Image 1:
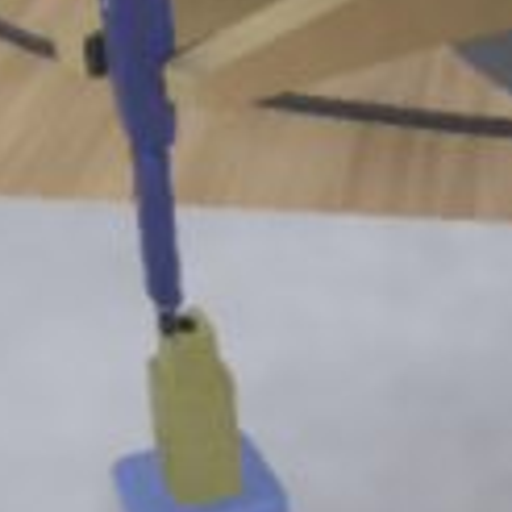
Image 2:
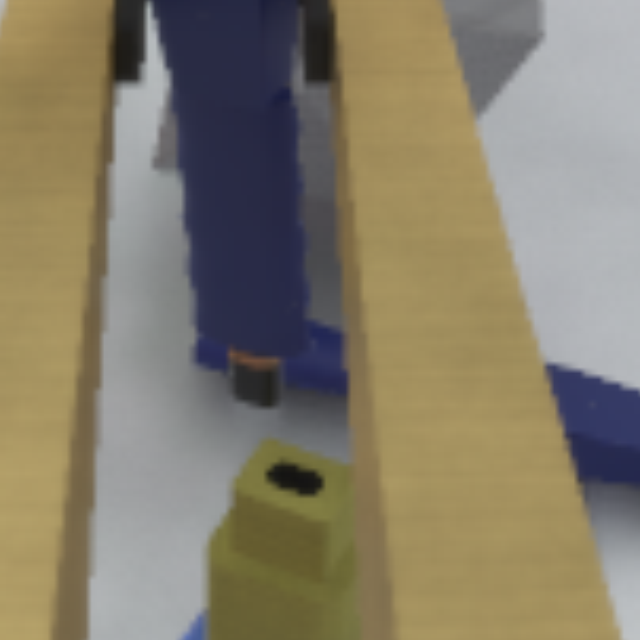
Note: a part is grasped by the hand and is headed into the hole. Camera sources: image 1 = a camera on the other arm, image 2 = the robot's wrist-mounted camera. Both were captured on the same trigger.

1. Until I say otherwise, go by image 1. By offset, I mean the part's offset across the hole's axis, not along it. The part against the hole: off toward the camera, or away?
toward the camera

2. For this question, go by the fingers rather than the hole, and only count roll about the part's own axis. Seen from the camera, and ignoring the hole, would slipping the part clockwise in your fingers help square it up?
No

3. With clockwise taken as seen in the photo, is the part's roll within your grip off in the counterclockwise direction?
No

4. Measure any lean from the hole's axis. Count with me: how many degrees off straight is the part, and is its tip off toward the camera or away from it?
6 degrees, away from the camera.

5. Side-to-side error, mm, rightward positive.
-3 mm
